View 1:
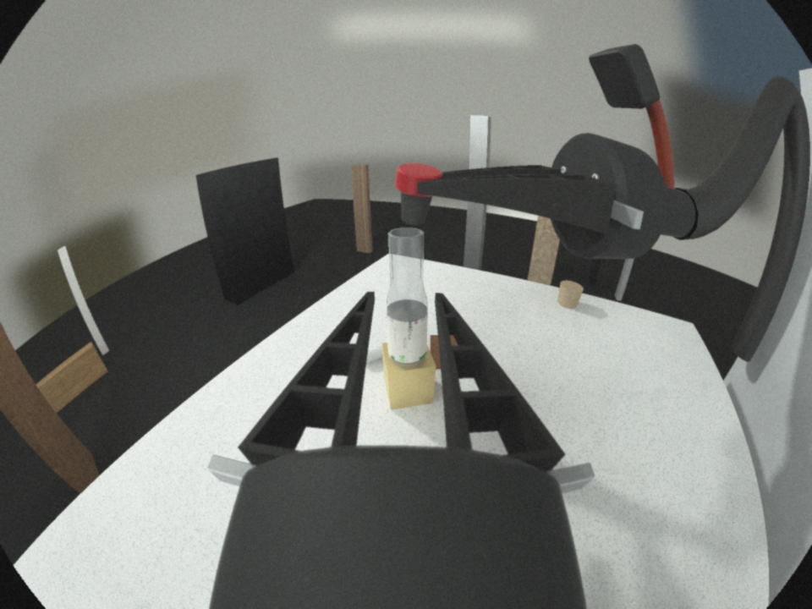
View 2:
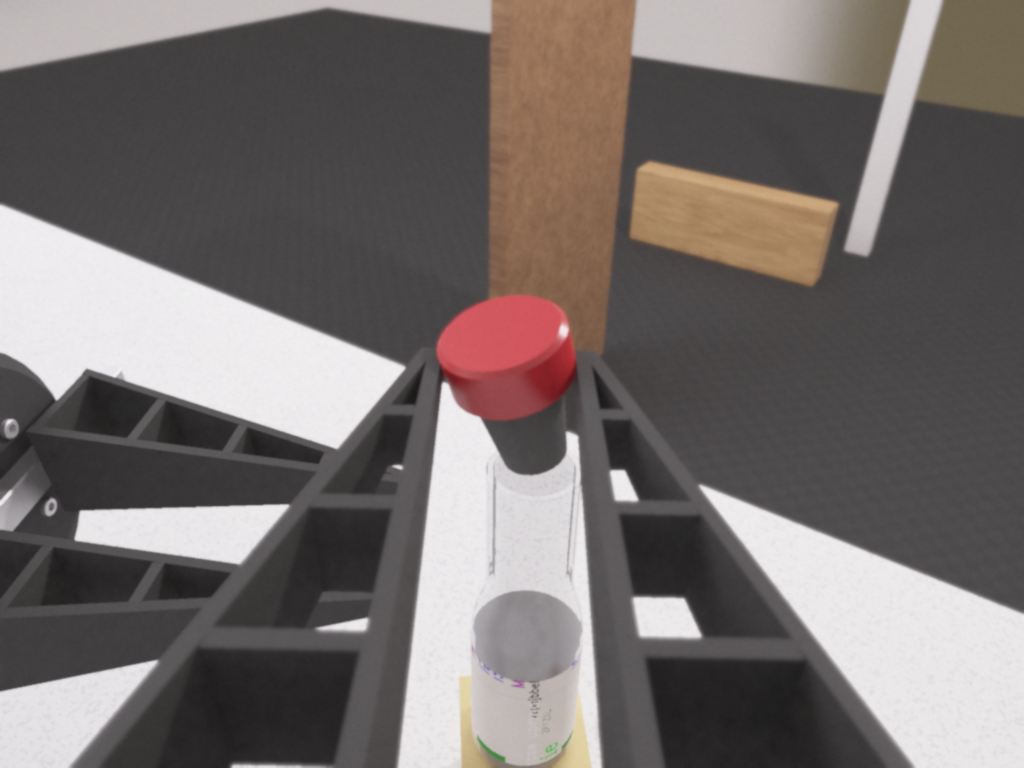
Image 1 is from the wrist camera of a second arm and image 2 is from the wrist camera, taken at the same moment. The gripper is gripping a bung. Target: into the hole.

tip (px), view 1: [413, 219]
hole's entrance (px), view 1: [406, 232]
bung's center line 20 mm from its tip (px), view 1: [417, 187]
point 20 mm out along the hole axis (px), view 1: [405, 198]
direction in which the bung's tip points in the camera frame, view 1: [-0.11, 0.72, 0.69]
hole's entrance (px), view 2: [534, 468]
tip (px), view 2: [534, 451]
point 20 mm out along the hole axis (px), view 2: [538, 390]
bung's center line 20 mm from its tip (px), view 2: [513, 376]
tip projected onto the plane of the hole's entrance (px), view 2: [533, 480]
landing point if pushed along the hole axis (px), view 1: [413, 232]

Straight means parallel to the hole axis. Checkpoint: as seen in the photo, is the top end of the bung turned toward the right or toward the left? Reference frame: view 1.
right

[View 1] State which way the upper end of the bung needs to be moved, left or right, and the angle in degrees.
Left, 7 degrees

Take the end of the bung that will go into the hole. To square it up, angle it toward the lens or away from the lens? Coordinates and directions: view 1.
Toward the lens

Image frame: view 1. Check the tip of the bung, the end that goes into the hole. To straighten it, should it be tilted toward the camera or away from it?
Toward the camera

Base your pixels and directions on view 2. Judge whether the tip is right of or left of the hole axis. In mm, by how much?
0 mm
